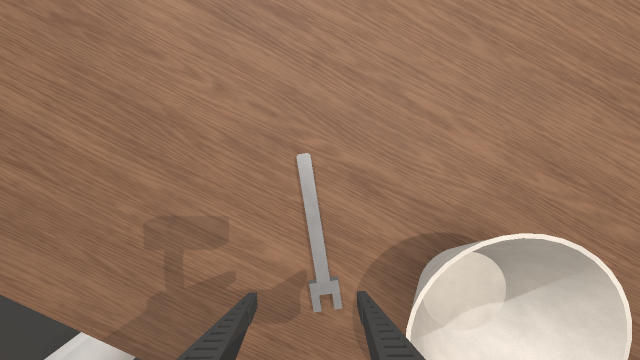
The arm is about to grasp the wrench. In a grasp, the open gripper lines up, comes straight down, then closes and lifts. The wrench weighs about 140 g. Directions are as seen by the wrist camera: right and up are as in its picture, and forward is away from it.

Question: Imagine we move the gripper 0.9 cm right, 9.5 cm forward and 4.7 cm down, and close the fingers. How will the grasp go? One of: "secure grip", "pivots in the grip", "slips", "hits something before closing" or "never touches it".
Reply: secure grip

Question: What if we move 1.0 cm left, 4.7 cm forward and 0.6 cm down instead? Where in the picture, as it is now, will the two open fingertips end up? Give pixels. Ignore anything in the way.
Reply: (259, 278) and (336, 277)

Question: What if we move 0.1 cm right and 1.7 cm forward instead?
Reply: (265, 288) and (354, 286)
